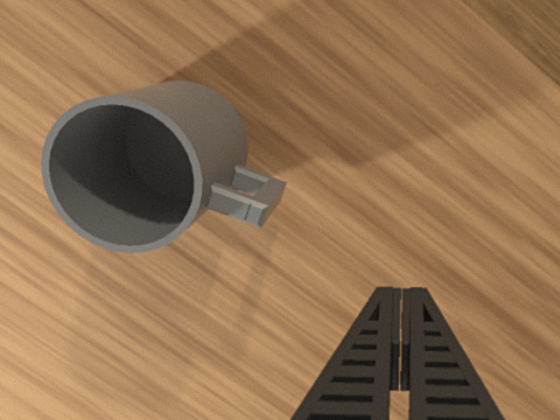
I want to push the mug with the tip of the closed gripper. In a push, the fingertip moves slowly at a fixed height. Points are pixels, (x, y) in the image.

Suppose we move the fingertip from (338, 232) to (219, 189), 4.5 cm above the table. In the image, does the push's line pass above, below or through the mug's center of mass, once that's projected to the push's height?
Through it

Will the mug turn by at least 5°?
No
